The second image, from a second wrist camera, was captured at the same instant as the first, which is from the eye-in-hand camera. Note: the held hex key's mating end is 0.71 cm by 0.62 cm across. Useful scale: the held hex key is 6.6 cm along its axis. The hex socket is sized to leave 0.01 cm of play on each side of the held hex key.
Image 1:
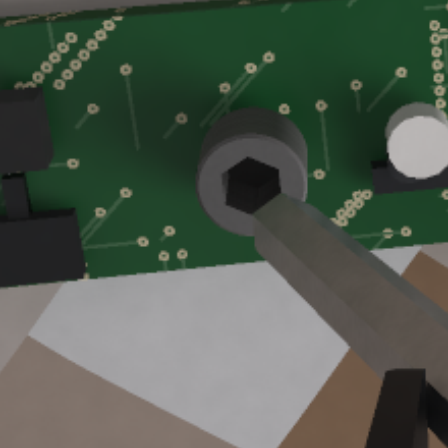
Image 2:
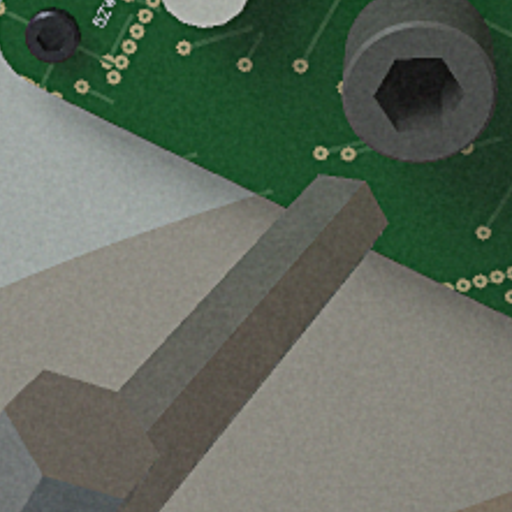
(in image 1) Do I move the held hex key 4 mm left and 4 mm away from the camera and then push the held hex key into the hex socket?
Not yet. Swing the held hex key's rear end 14° left and 11° away from the camera, pivoting on its tip. Turn it 2° counterclockwise, as seen from its rear end. Then make that move, and guide it straight in.

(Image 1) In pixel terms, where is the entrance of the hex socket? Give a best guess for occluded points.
[251, 186]

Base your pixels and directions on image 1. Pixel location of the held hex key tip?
[283, 226]

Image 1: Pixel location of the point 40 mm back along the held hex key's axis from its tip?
[412, 343]

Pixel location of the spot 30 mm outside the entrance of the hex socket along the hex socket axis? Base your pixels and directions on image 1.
[239, 305]

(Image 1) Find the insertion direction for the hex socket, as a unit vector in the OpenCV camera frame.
[-0.15, -0.35, 0.93]

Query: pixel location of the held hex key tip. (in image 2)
[343, 213]

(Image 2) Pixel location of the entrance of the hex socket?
[419, 94]

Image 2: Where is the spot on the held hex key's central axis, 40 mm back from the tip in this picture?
[106, 487]

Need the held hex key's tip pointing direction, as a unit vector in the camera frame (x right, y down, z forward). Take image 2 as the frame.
[0.47, -0.41, 0.78]

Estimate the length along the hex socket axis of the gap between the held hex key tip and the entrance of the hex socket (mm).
21 mm

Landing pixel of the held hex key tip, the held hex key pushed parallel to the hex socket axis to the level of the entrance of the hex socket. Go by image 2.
[351, 108]

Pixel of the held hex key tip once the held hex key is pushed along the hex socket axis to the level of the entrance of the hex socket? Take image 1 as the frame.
[286, 153]

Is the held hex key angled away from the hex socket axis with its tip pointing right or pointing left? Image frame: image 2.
Right

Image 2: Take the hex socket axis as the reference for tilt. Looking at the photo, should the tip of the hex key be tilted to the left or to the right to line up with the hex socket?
To the left.
